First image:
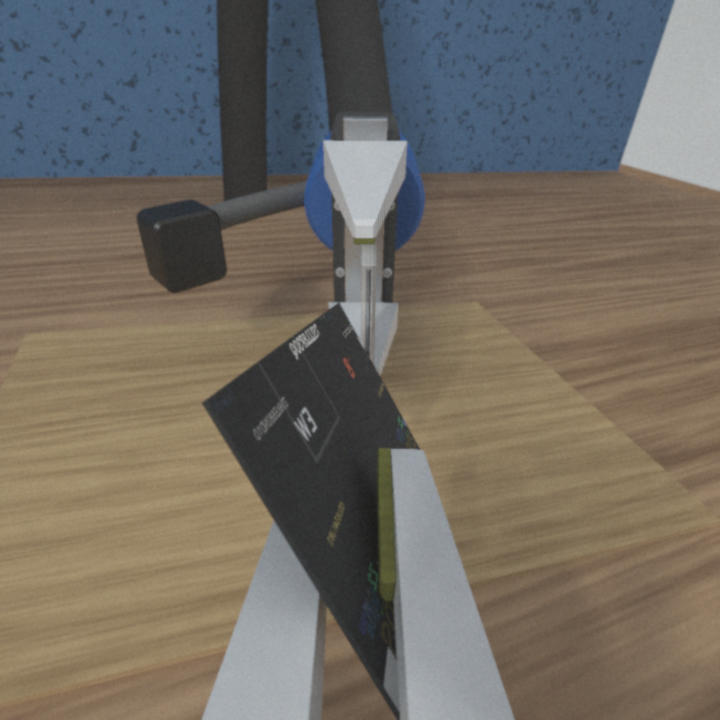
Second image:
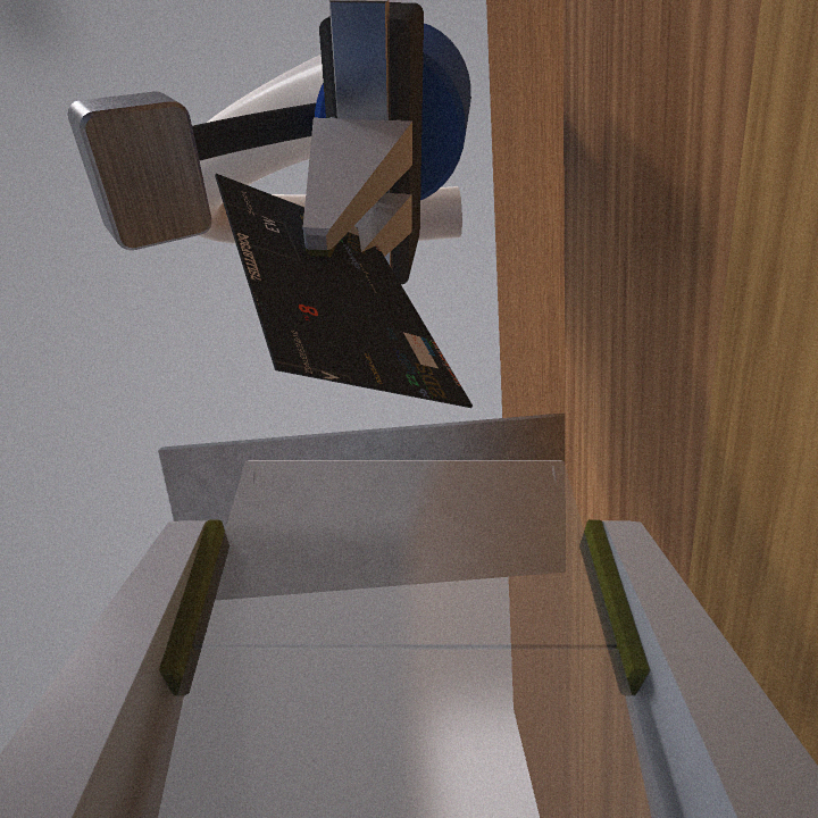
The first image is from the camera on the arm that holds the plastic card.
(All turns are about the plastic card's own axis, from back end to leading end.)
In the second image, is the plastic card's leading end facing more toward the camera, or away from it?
toward
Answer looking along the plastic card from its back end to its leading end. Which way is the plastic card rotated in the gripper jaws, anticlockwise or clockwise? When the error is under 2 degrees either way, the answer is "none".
anticlockwise
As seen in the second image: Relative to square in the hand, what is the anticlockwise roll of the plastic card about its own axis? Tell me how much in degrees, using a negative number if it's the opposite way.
-30
